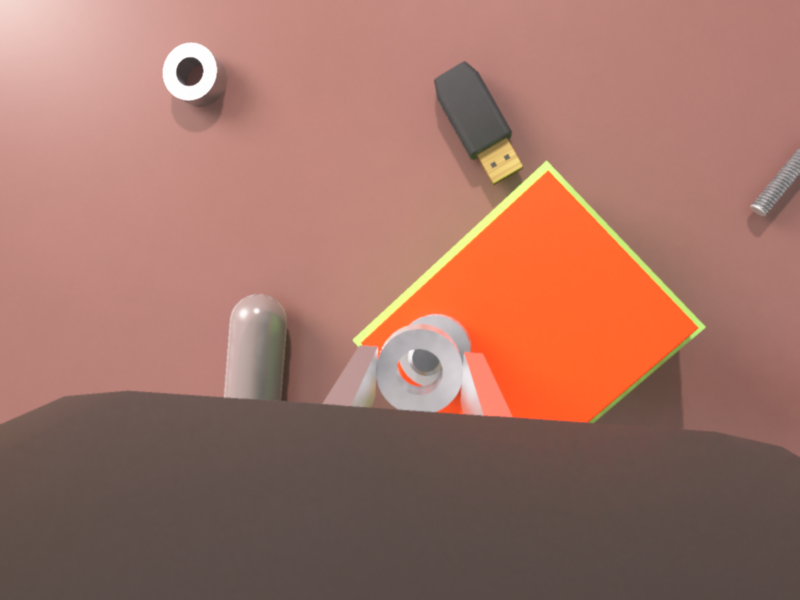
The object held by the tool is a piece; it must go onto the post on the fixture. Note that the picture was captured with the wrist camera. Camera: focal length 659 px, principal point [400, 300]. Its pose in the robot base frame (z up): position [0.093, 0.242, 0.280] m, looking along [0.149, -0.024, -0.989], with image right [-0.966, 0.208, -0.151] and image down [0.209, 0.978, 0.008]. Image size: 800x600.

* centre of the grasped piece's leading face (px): [419, 364]
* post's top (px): [425, 358]
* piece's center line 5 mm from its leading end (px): [419, 368]
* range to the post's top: 17.2 cm
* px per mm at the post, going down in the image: 3.8
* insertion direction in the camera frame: [0.15, -0.01, 0.99]

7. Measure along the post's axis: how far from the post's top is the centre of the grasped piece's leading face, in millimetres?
Can't tell exactly when looking along the axis: about 0 to 16 mm. A look from the side would settle it.
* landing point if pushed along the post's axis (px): [421, 363]
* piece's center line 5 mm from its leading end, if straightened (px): [417, 366]

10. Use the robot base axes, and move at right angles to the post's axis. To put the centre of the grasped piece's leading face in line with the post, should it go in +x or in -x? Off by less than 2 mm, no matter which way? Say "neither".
neither

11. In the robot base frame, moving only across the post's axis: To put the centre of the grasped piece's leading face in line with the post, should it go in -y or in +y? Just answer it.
-y

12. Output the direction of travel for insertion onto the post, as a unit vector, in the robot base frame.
[0.00, 0.00, -1.00]

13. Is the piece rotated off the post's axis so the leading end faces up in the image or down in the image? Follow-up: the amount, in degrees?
5.0° up

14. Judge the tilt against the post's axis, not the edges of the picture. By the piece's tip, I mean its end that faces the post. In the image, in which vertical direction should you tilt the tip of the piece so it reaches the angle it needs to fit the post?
Down

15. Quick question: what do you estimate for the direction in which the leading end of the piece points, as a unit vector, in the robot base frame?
[0.09, -0.11, -0.99]

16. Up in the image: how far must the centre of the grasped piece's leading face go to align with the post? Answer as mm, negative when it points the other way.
+1
